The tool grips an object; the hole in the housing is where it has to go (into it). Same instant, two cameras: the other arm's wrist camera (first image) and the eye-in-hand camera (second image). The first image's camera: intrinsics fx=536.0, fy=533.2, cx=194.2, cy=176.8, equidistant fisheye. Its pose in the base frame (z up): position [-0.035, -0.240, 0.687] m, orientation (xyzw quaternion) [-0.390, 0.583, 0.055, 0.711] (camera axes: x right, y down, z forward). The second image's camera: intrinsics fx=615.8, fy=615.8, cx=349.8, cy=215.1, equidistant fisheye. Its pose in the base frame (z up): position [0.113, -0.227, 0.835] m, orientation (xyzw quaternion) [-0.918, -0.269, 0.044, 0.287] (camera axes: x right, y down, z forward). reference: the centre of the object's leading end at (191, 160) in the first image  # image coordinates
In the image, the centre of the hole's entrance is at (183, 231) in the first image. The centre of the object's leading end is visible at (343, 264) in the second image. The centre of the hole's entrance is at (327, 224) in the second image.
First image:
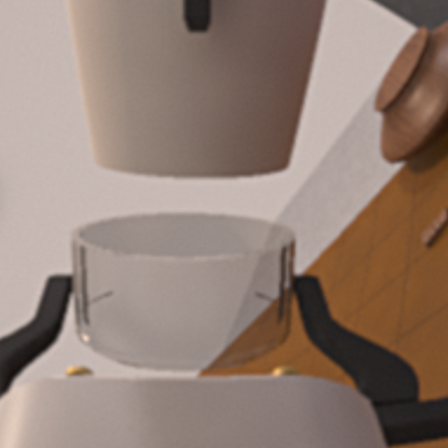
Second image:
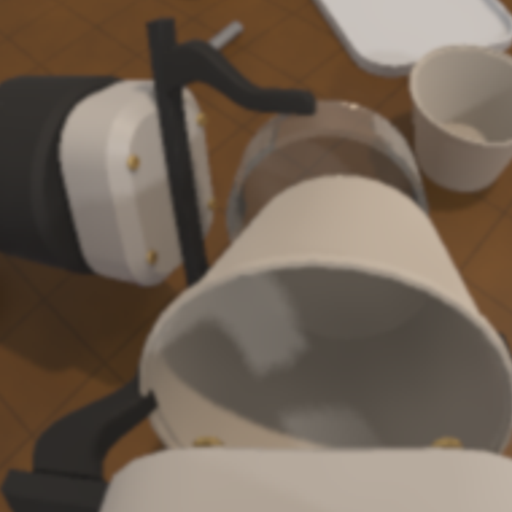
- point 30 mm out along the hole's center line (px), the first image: (183, 117)
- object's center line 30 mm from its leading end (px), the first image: (194, 47)
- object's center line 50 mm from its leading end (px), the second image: (327, 401)
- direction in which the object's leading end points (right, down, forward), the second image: [0.05, -0.48, 0.87]
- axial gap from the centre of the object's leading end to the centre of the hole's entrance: 18.5 mm
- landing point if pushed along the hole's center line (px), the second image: (342, 230)
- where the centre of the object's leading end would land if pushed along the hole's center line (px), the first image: (191, 228)
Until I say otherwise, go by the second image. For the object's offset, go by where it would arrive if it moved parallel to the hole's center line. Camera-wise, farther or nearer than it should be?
Farther
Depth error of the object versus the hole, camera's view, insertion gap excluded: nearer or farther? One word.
farther
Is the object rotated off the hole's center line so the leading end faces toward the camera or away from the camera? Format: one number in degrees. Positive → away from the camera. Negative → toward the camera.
-1
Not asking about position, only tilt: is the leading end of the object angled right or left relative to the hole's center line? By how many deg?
right, 5°
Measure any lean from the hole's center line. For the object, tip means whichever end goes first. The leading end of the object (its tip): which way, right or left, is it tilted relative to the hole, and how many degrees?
Right, 5°
